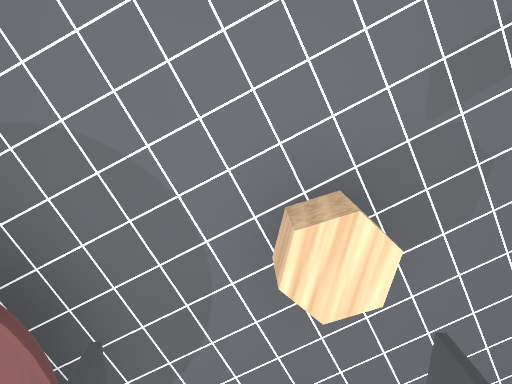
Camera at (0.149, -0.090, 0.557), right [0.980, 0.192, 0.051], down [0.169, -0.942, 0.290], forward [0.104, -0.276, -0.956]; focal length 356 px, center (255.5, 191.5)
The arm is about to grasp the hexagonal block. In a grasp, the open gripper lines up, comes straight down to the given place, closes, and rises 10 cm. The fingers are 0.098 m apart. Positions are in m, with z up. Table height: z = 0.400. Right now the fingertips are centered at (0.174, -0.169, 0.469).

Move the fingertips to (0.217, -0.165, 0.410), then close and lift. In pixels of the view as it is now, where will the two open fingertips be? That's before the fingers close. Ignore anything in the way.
(247, 278) and (452, 274)

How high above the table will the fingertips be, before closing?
0.010 m

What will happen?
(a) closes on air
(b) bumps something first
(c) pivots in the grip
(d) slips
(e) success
e

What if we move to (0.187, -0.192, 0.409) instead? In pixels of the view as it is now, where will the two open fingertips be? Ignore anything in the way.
(174, 316) and (376, 311)
